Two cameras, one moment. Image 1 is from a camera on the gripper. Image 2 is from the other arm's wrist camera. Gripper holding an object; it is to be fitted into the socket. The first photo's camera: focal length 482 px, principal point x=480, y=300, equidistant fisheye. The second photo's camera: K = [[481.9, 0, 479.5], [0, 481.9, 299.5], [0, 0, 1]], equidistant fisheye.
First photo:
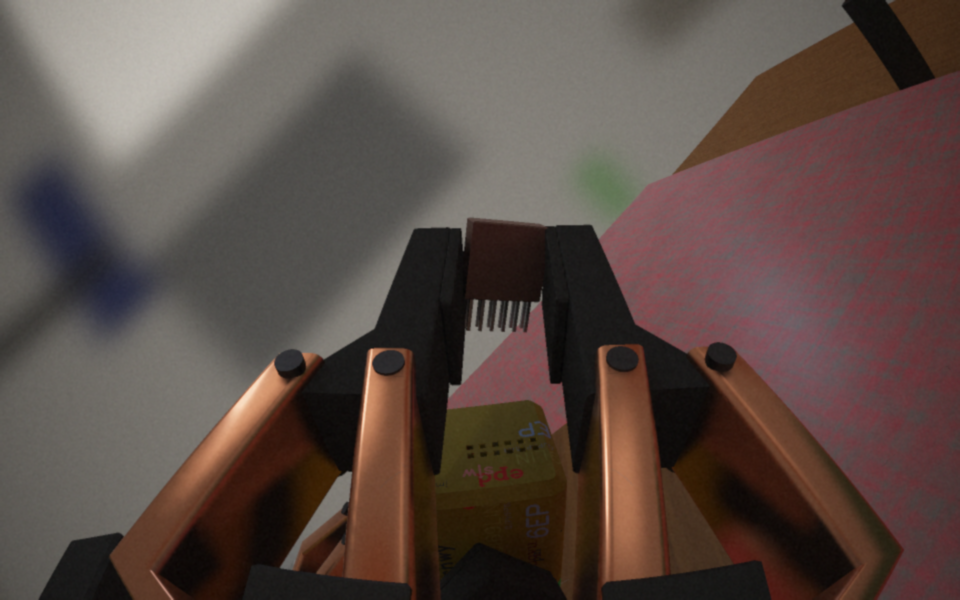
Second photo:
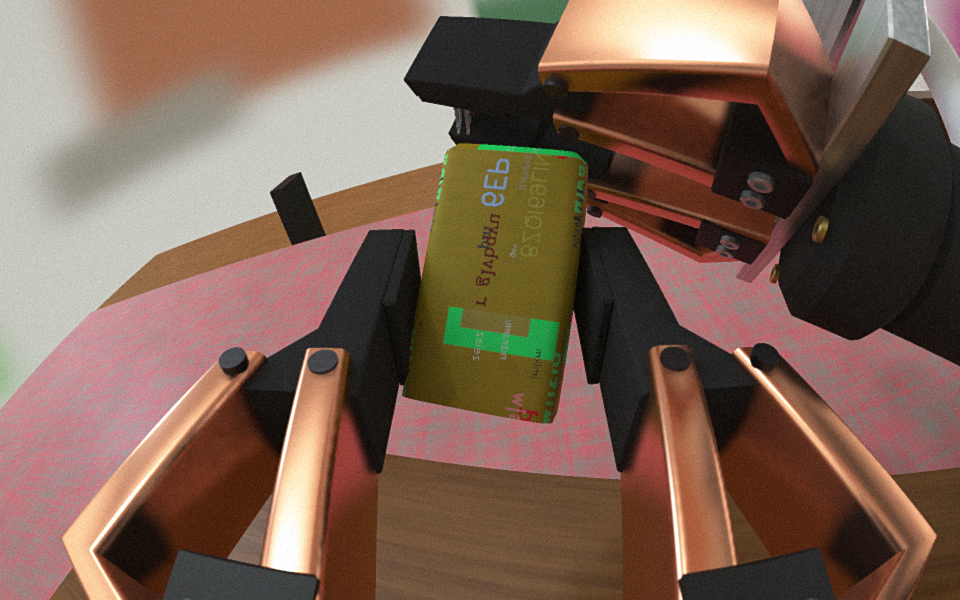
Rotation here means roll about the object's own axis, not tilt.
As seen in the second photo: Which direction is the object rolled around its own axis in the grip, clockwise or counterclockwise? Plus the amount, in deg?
Clockwise, 16°
